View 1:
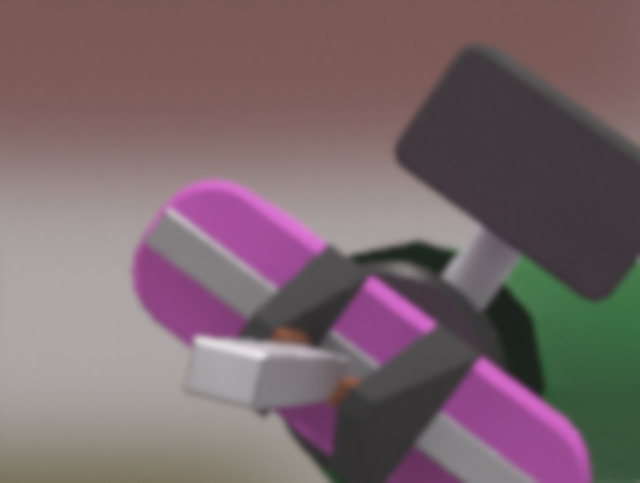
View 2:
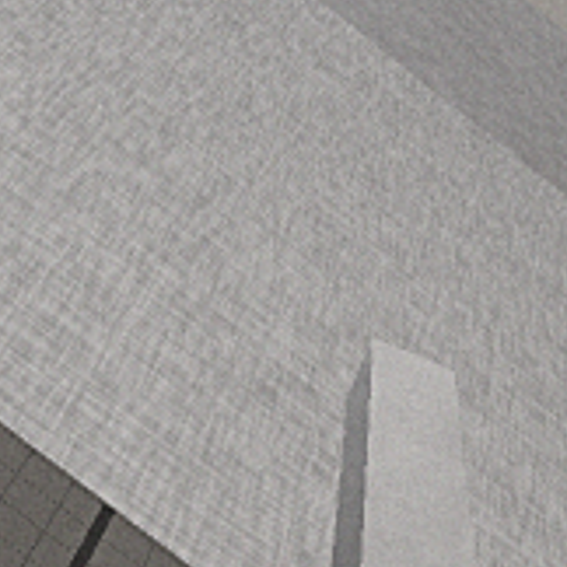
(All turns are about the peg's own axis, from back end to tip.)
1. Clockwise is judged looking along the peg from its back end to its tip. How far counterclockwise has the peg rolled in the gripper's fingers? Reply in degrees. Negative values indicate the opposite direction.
-23
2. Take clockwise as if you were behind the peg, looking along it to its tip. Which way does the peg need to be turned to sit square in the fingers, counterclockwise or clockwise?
counterclockwise
